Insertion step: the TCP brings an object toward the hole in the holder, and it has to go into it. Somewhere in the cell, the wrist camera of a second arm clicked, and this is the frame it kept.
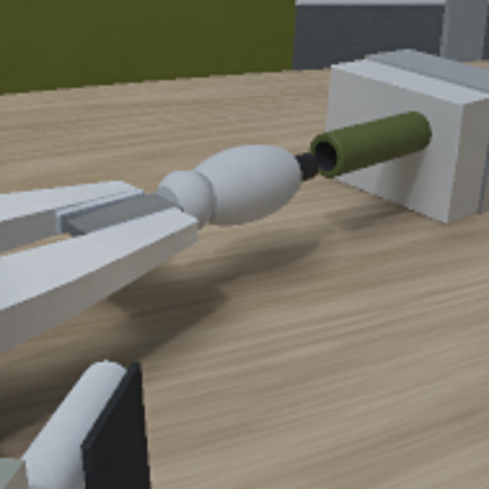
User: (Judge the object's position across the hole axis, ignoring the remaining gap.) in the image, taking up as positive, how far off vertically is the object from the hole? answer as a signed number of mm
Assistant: -1.4 mm
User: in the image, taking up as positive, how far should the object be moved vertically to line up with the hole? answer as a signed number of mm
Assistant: +1.4 mm
